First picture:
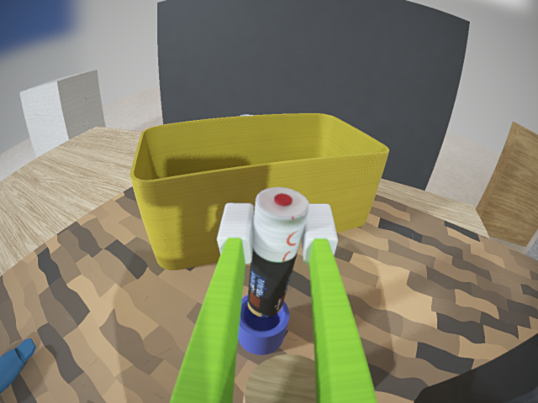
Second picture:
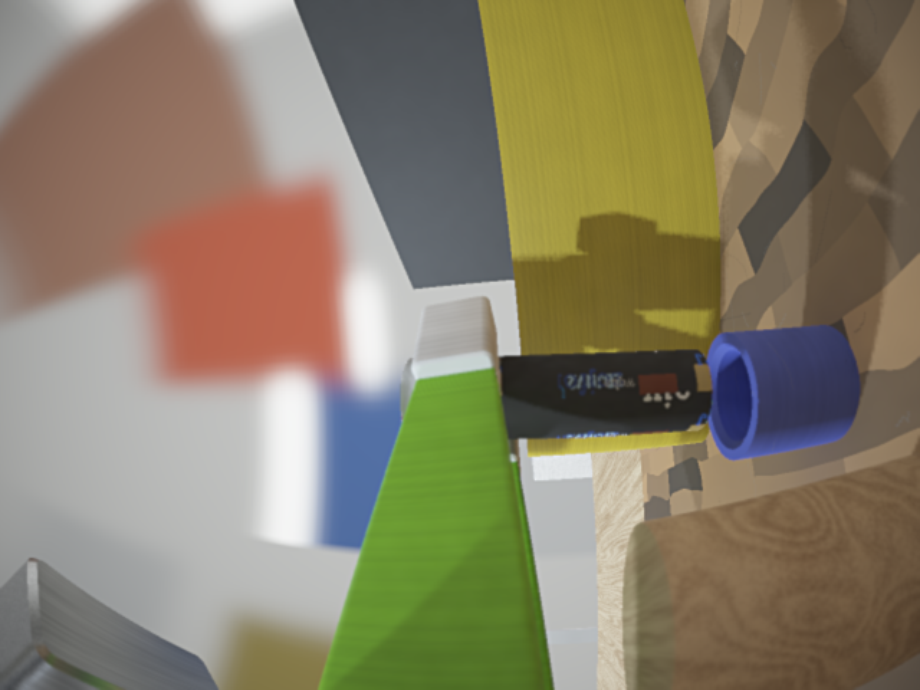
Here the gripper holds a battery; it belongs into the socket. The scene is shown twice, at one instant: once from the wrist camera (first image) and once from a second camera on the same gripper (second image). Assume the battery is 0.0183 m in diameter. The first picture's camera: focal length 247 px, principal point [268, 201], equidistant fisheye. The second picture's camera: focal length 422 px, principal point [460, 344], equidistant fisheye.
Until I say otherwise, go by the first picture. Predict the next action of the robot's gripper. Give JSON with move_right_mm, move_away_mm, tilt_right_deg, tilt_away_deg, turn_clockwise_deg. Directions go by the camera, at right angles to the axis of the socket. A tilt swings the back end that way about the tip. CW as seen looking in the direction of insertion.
{"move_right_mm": -0.8, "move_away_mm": -2.4, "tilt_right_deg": -3, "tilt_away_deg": 0, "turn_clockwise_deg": 0}
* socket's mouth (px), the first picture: [262, 313]
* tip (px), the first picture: [264, 302]
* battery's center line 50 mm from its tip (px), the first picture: [277, 233]
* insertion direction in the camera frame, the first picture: [-0.06, 0.81, 0.58]
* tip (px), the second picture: [697, 389]
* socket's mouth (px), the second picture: [727, 396]
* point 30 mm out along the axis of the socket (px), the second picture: [603, 408]
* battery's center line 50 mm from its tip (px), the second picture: [477, 398]
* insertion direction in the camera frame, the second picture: [0.98, -0.07, -0.18]
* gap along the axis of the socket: 0.0075 m
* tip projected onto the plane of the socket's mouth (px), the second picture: [725, 386]
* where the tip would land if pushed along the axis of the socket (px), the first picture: [264, 309]

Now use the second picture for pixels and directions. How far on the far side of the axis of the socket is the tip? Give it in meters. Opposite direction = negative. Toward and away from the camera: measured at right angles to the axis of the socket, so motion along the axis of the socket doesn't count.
+0.0010

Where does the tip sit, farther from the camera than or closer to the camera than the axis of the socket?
farther
